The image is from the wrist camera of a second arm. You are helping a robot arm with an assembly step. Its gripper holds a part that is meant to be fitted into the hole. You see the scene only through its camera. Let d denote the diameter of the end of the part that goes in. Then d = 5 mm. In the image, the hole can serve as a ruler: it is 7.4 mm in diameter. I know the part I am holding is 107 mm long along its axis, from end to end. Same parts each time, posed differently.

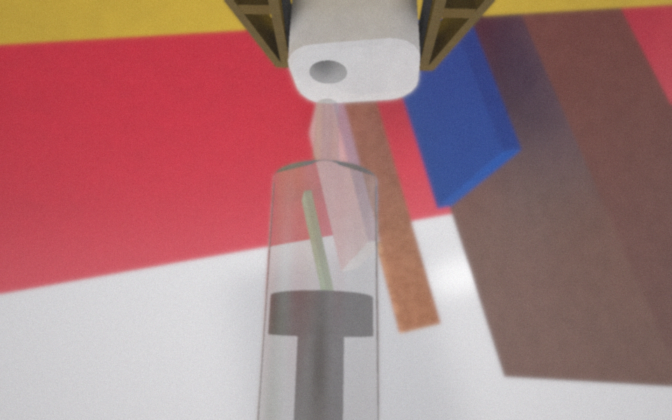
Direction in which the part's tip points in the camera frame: [0.02, -0.95, 0.31]

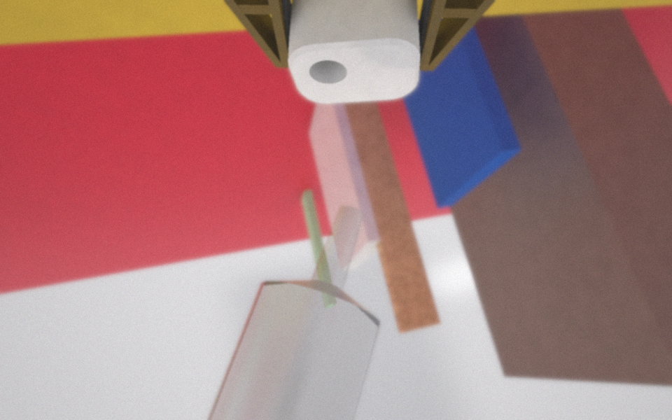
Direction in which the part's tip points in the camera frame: [0.30, -0.87, 0.39]
